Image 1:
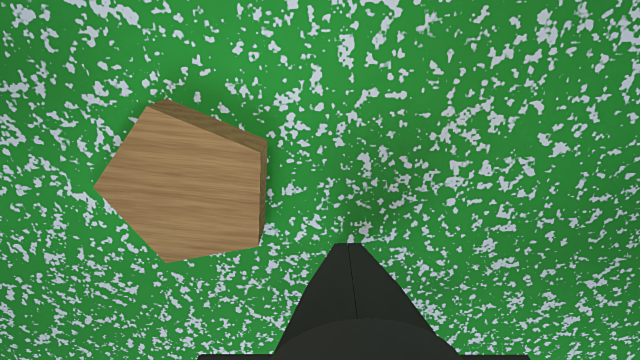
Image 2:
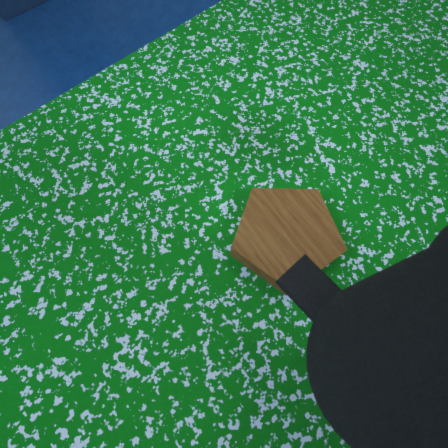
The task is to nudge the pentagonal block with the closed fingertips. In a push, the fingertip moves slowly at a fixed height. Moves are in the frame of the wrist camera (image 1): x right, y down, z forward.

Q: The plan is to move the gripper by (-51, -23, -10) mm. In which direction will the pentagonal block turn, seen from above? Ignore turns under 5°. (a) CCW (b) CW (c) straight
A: c

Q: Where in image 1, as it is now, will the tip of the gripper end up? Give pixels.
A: (230, 202)

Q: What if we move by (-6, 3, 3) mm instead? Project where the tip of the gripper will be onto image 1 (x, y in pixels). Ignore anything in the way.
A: (333, 254)
